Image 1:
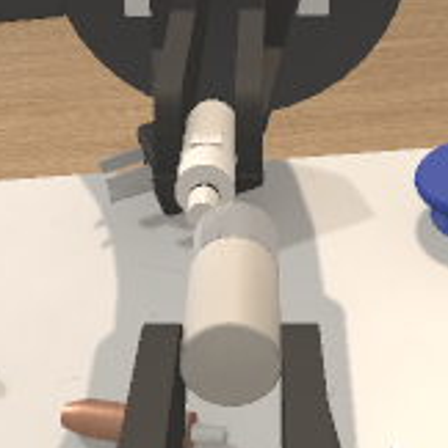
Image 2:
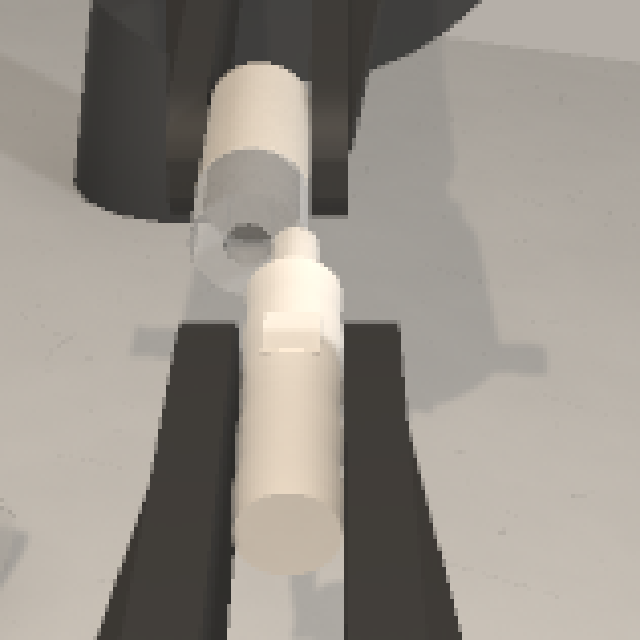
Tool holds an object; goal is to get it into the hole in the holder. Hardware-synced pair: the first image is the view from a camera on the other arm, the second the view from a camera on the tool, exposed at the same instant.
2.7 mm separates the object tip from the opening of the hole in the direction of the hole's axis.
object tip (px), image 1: [202, 216]
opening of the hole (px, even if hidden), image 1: [235, 239]
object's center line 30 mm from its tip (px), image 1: [212, 126]
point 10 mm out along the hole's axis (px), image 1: [237, 200]
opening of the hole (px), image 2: [248, 244]
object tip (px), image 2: [295, 245]
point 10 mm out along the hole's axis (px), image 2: [241, 315]
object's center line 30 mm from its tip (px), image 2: [287, 516]
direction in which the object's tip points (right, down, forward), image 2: [-0.01, -0.43, 0.90]
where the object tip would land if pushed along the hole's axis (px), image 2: [296, 227]
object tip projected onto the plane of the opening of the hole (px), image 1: [201, 226]
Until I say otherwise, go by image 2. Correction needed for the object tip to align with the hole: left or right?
left
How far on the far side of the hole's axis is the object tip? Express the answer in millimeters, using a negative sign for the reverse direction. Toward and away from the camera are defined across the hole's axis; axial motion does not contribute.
-2.0
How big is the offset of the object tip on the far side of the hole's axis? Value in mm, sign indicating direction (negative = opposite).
-2.0
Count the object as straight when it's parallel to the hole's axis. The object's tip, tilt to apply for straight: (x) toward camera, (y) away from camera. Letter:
y
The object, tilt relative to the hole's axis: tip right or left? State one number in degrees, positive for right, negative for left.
0
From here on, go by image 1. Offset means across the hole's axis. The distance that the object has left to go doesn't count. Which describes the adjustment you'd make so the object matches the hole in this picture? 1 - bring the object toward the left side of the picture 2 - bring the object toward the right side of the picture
2
